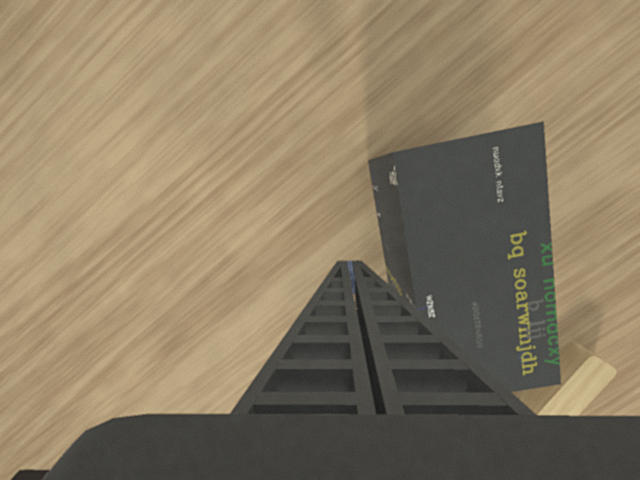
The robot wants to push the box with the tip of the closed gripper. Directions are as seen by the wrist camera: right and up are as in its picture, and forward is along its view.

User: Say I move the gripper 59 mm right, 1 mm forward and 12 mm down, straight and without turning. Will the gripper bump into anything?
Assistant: Yes.
